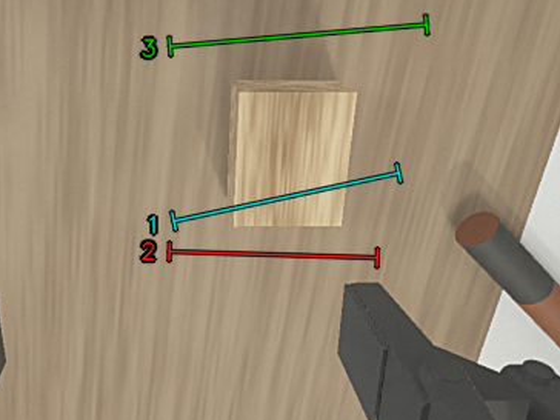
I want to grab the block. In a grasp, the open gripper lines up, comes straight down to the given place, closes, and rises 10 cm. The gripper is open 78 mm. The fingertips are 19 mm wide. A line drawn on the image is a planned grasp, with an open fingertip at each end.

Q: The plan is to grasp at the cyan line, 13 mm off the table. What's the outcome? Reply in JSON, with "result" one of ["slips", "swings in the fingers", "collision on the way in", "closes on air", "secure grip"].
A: {"result": "secure grip"}
